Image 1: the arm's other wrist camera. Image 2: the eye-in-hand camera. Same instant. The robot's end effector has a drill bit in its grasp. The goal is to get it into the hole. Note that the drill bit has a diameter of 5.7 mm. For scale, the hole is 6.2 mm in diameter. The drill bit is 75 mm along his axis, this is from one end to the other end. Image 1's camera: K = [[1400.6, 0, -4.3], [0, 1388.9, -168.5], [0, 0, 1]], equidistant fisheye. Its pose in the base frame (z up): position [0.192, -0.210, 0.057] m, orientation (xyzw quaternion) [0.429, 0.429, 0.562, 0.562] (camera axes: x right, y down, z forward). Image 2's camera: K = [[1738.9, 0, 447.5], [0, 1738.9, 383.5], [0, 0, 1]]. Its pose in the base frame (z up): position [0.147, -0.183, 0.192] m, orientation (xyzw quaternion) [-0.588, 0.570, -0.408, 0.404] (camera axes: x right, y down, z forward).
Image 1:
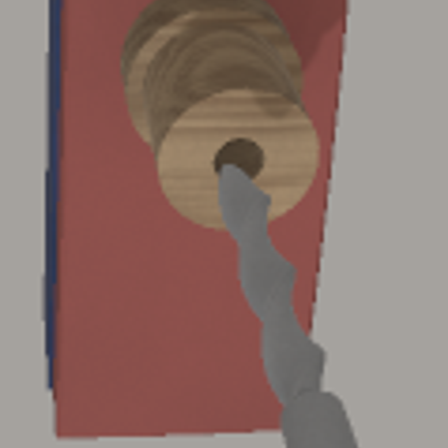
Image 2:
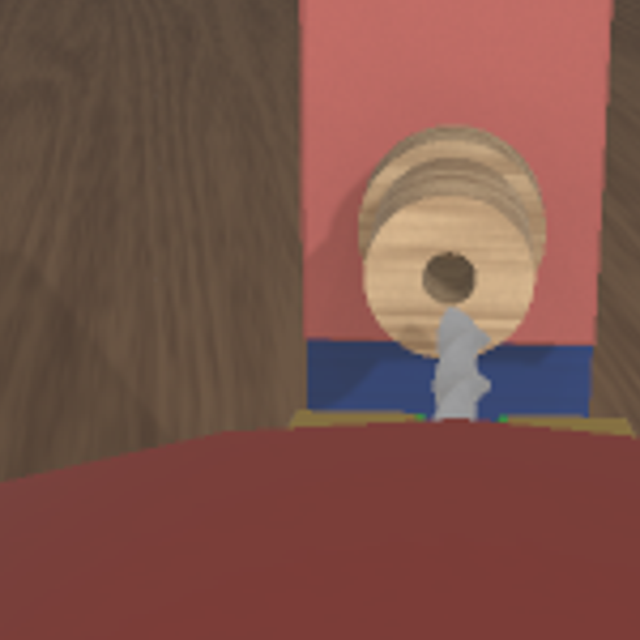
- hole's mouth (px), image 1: [239, 161]
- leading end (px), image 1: [238, 181]
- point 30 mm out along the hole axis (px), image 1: [285, 304]
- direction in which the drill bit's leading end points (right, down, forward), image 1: [0.00, -0.26, 0.96]
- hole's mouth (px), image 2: [449, 278]
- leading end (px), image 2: [463, 328]
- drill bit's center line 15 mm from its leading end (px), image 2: [462, 374]
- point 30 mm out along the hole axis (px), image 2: [444, 367]
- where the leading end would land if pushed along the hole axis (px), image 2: [464, 301]
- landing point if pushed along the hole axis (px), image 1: [225, 141]

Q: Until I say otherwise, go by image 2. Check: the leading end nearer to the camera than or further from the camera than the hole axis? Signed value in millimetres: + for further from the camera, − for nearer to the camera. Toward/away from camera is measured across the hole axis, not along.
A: 2.6

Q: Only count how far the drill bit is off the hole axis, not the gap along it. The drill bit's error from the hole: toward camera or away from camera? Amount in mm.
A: Away from camera, 2.6 mm.

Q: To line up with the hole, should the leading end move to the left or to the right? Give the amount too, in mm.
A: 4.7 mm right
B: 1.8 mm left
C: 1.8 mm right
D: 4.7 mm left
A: B
